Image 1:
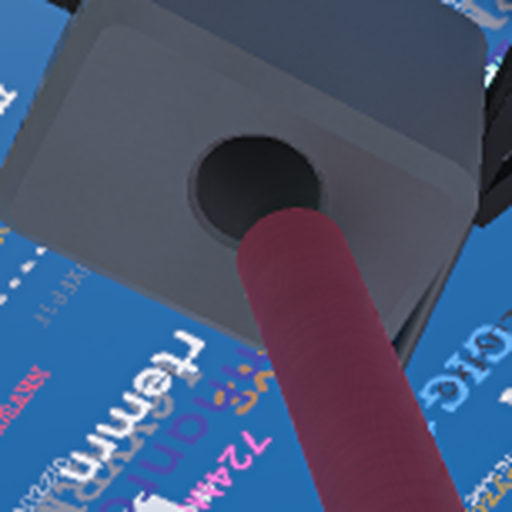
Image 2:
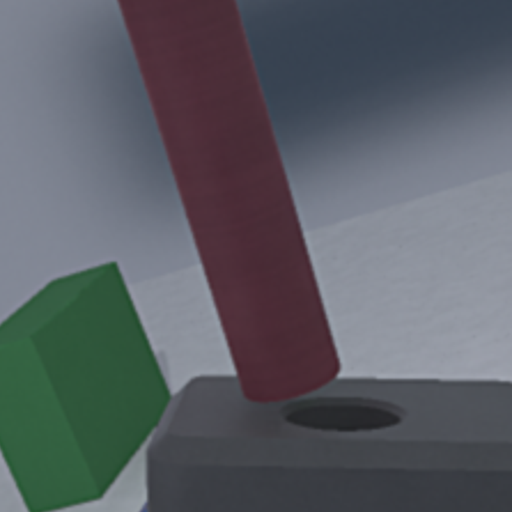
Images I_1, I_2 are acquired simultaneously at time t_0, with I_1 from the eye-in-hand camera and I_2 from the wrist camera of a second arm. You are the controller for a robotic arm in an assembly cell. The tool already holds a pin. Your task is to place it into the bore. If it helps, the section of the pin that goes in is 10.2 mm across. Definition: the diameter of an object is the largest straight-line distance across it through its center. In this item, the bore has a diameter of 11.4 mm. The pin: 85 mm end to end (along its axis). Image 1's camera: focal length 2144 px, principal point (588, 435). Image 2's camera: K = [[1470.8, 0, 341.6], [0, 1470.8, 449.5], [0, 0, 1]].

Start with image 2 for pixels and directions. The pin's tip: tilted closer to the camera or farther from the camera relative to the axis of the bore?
Farther

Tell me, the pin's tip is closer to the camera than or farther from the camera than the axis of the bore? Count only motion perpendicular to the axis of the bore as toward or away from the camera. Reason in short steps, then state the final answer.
Image 2: tip at (292, 379), bore at (343, 413)
Image 1: tip at (292, 256), bore at (257, 194)
Let g be the gap along the axis, d the offset away from image 2's camera, and s the offset to the right in image 2
s ≈ -5.1 mm
In image 2 it looks 3.3 mm out along the axis: 0.96 g + 0.27 d = 3.3
In image 1 it looks 4.7 mm out along the axis: 0.49 g + 0.84 d - 0.2 s = 4.7
Solving: g = 2.6 mm, d = 2.8 mm
Final answer: Farther

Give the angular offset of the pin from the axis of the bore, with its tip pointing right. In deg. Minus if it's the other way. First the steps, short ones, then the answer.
Tip at (292, 379)
30 mm back along its center line: (202, 84)
If it were straight, that would be at (293, 68)
The difference has a component of 89.6 px left
At about 10.81 px/mm, that's 89.6 / 10.81 = 8.3 mm
Its rear end leans asin(8.3 / 30) = 16° that way, so its tip points right
Final answer: +16

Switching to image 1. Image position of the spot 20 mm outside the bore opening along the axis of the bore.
(230, 310)

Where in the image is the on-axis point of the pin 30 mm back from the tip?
(368, 447)

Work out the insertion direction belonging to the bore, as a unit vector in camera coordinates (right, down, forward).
[-0.01, -0.57, 0.82]

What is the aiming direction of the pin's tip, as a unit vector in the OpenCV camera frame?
[-0.31, -0.58, 0.76]

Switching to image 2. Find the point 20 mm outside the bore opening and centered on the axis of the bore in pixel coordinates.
(346, 209)

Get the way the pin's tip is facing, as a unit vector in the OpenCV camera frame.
[0.26, 0.88, 0.39]

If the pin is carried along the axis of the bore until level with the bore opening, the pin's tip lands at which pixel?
(291, 405)

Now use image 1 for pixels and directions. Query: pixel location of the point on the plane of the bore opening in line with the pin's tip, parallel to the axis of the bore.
(294, 242)
